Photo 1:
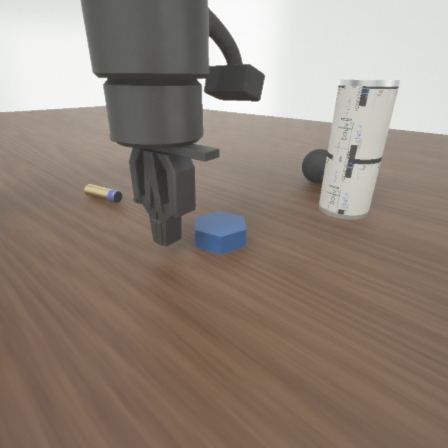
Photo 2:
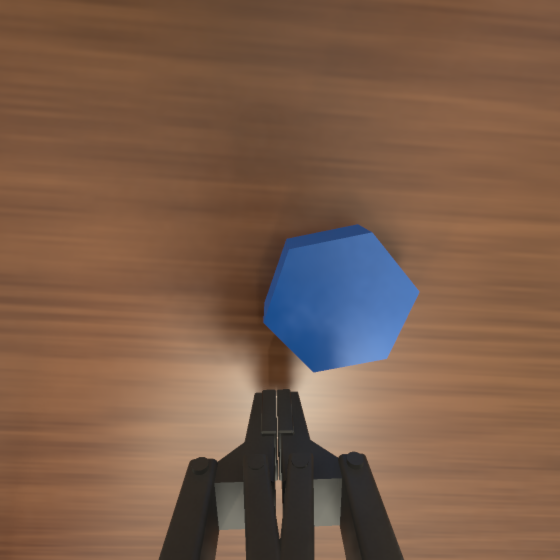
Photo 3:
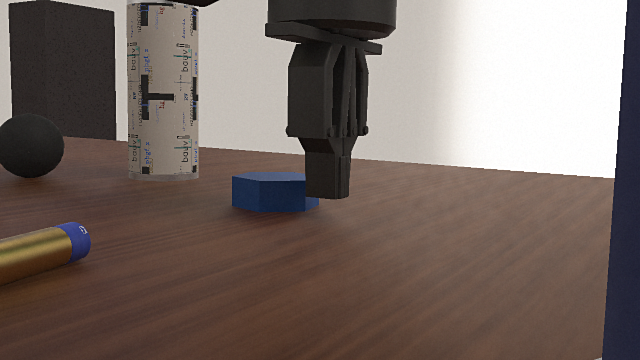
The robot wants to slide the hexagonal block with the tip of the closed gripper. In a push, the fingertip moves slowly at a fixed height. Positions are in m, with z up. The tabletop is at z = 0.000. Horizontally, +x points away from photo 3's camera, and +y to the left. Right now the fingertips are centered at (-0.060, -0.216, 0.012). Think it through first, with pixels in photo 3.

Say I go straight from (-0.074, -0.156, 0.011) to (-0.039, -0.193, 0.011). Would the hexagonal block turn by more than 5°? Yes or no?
Center of mass: (276, 190)
Path: (207, 198) to (286, 191)
Looking along the push, its line passes 0.019 m right of the center of mass.
Pushing on the right turns it counterclockwise.
Answer: Yes
